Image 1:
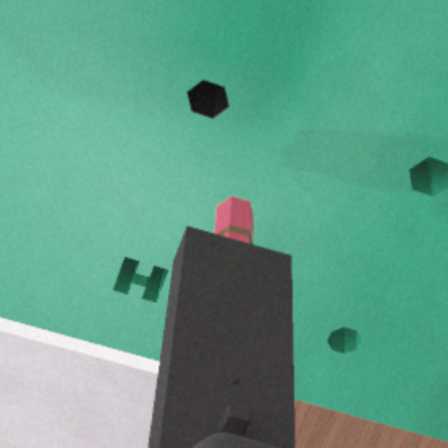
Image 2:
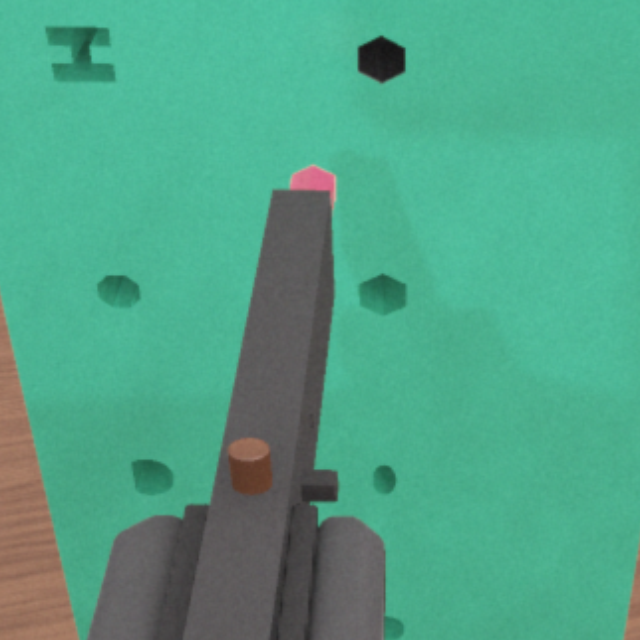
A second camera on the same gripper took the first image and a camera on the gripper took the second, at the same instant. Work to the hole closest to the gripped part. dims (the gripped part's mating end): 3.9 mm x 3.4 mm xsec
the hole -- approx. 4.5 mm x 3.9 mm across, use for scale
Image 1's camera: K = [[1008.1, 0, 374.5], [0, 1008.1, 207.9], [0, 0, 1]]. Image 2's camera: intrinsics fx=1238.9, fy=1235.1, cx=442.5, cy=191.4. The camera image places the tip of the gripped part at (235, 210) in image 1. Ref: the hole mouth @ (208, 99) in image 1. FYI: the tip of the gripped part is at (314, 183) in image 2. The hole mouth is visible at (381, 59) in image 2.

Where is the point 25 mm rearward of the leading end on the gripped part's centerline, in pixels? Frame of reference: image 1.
(224, 391)
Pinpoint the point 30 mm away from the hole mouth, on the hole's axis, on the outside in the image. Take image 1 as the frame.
(171, 271)
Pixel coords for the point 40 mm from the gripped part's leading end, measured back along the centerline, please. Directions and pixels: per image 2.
(247, 612)
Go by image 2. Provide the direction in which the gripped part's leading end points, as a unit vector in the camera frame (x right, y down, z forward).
[0.01, -0.60, 0.80]
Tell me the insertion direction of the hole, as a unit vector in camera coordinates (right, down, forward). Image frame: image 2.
[-0.01, -0.56, 0.83]
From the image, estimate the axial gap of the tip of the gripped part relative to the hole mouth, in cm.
1.09 cm
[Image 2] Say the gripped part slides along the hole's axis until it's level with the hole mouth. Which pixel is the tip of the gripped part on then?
(324, 115)
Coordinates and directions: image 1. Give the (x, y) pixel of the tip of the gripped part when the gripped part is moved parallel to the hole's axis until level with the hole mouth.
(243, 155)
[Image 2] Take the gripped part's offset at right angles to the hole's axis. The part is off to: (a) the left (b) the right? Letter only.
a
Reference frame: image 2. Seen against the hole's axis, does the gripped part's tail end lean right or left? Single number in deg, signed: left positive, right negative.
0
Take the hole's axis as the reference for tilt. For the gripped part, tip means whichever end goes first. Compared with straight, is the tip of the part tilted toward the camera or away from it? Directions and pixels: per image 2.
The tip is tilted 3° toward the camera.
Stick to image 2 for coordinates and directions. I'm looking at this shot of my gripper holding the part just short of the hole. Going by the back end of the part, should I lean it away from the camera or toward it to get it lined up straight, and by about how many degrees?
Toward the camera, 3°
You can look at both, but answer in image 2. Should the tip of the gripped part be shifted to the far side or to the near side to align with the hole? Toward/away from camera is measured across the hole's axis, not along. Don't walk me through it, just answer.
Near side
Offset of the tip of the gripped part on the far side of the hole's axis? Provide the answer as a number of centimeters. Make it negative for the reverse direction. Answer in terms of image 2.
0.62
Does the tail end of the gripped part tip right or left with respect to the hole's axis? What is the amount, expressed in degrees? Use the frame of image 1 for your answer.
Right, 3°
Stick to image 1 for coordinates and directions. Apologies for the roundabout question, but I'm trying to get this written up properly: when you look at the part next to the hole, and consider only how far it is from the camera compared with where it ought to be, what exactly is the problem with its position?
It's too far from the camera
